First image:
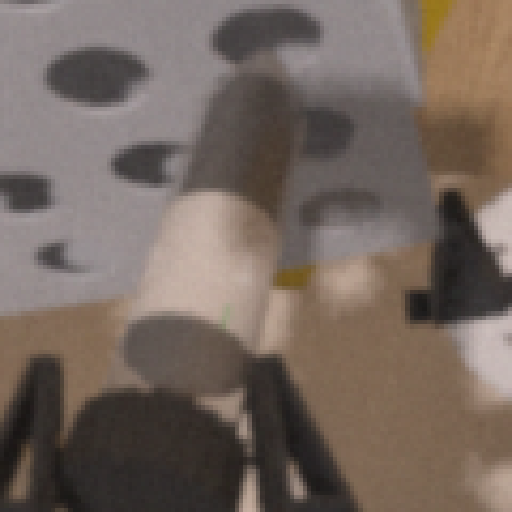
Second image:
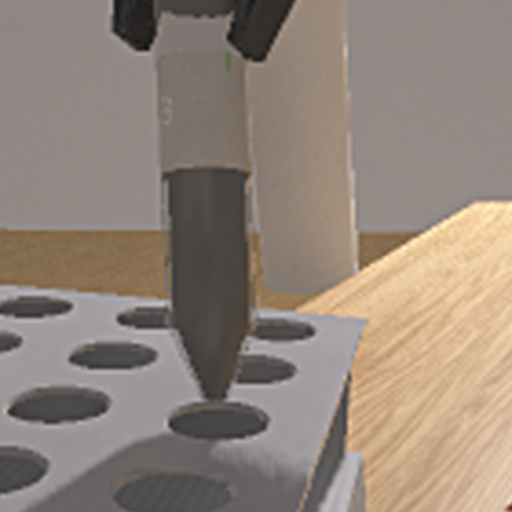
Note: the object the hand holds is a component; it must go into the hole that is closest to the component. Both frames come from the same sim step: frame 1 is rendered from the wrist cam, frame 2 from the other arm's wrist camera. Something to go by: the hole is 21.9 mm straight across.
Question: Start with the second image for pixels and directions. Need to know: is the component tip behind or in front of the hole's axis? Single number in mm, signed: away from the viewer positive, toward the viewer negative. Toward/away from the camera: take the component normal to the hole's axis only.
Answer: -0.1

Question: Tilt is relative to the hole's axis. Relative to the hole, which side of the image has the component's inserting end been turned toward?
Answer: Right

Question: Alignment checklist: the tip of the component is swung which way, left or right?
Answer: right

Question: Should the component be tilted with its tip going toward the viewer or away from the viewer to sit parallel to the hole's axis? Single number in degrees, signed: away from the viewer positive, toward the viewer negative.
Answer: 21

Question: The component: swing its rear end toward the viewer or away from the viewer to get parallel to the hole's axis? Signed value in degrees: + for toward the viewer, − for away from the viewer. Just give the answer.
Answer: 21

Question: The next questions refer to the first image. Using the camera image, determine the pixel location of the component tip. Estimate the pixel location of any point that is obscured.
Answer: (267, 59)

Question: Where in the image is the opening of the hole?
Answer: (268, 43)

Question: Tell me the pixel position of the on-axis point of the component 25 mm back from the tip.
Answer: (246, 139)

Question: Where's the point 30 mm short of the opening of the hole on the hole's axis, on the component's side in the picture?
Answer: (280, 172)

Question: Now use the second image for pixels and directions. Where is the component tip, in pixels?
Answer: (215, 404)

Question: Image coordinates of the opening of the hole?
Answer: (218, 419)

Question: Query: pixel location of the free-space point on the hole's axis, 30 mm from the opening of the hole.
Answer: (221, 287)

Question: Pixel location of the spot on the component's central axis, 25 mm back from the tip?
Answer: (211, 290)

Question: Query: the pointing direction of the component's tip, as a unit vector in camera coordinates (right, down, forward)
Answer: [0.04, 1.00, -0.03]

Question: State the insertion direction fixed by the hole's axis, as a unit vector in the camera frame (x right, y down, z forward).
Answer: [-0.07, 0.94, 0.32]

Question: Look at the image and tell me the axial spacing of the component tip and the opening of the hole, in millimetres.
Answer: 3.6

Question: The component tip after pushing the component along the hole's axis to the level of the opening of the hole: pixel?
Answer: (215, 419)

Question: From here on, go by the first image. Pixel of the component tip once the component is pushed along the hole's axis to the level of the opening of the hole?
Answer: (265, 45)

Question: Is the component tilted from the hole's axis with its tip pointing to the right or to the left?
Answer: right

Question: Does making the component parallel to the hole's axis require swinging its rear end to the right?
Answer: yes
